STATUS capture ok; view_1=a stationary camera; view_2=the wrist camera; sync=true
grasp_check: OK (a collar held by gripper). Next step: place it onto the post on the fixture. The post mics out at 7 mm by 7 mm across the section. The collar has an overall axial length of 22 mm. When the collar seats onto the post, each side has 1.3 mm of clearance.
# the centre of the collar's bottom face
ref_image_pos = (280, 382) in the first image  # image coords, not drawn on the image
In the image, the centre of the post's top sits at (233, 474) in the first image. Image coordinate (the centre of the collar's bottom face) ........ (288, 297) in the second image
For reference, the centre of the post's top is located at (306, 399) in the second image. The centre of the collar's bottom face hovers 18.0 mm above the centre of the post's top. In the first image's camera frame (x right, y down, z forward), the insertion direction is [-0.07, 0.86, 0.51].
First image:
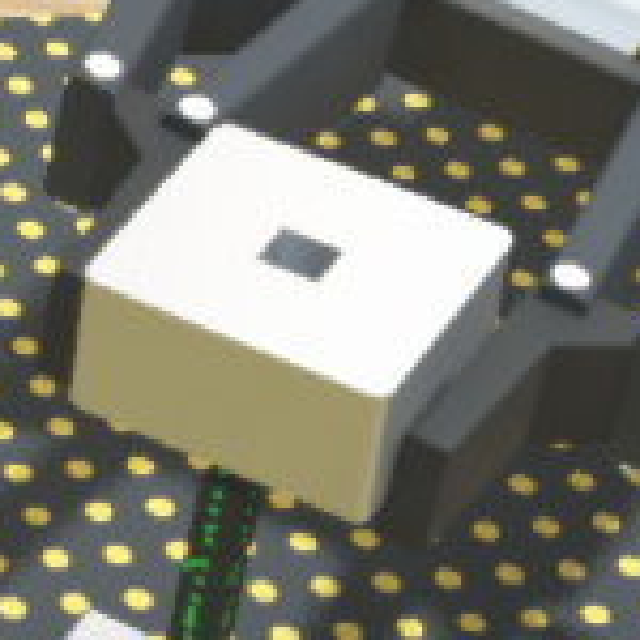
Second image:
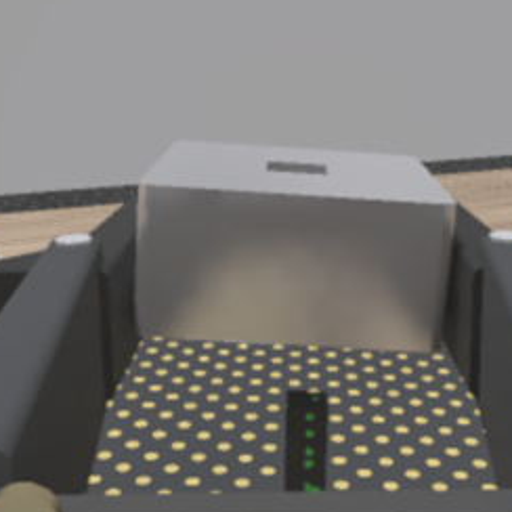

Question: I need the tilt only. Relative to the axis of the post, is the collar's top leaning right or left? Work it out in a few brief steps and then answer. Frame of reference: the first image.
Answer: Bottom at (280, 382)
20 mm back along its center line: (298, 264)
If it were straight, that would be at (304, 266)
The difference has a component of 6.6 px left
At about 7.6 px/mm, that's 6.6 / 7.6 = 0.9 mm
Its top leans asin(0.9 / 20) = 3° that way, so its bottom points right
Answer: Left
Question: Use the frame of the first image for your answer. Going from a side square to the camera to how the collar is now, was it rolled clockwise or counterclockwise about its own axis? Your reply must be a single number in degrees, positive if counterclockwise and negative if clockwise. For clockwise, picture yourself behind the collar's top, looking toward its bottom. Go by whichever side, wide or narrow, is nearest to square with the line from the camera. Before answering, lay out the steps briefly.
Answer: Across its bottom, its midline runs from (135, 323) to (429, 442)
Square to the camera, that would run from (120, 352) to (441, 412)
So it's rolled about 19° clockwise
Answer: -19
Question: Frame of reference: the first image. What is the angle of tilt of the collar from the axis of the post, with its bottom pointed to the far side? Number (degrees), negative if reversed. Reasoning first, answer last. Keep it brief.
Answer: If it were straight, the collar would be seen about 52° from end-on
It's seen about 53° from end-on
Its top leans 53 - 52 = 1° to the far side, so its bottom points to the near side
Answer: -1
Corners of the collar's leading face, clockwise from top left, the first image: (203, 247), (492, 361), (362, 528), (64, 403)
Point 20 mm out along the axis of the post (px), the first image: (257, 362)
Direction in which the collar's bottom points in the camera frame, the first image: [-0.03, 0.87, 0.49]
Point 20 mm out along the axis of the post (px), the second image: (309, 285)
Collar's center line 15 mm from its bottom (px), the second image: (294, 208)
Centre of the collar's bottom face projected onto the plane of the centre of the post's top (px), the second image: (285, 400)
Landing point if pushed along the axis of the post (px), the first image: (258, 482)
